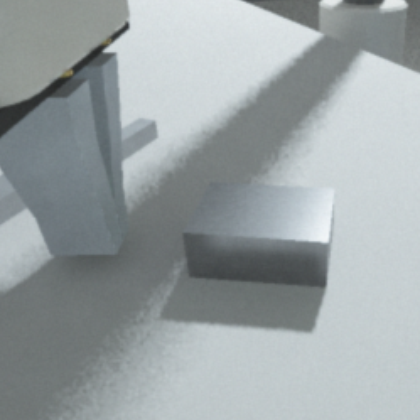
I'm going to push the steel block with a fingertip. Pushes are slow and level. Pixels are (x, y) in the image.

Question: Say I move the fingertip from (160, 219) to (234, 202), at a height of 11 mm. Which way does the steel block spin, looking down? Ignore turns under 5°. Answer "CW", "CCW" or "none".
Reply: CW
